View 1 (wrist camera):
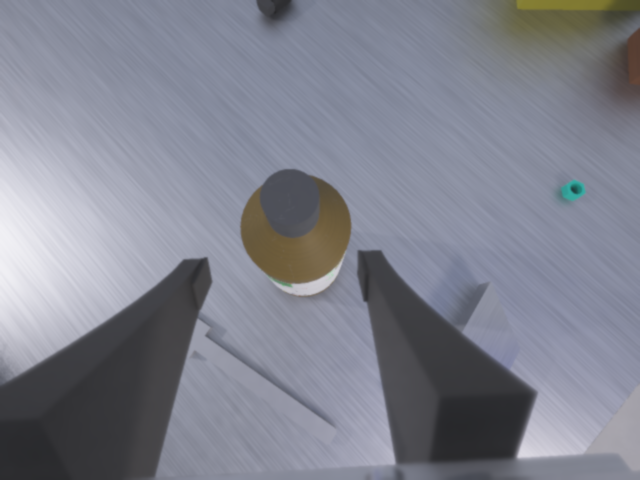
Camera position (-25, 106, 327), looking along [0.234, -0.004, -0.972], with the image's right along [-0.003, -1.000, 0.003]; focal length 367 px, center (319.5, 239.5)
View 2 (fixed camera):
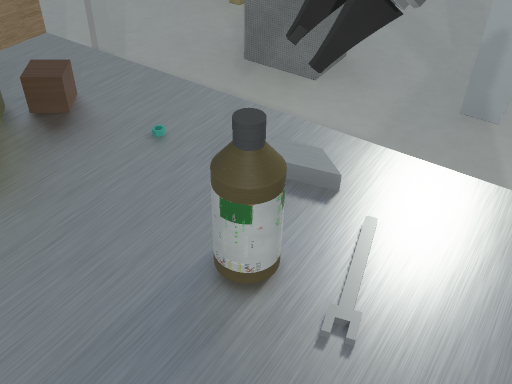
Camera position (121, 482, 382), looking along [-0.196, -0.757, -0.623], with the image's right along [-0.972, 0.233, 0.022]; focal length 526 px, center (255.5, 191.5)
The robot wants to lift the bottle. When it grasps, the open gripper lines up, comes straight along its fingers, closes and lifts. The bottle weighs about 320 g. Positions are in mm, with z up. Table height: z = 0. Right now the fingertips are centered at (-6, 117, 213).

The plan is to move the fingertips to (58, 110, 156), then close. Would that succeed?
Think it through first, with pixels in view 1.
Open fingertips: (265, 159) and (356, 155)
Their height above the table: 156 mm
Way in: clear.
The fingers overlap it by 14 mm from their tips.
They meet a corner or a slope.
That's too steep for friction to hold.
Answer: No

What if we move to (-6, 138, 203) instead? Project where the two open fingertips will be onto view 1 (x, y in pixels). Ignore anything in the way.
(156, 274) and (291, 267)

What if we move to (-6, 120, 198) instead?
(214, 276) and (344, 270)

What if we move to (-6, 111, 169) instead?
(254, 284) and (361, 278)

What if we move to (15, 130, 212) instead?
(173, 205) and (314, 198)
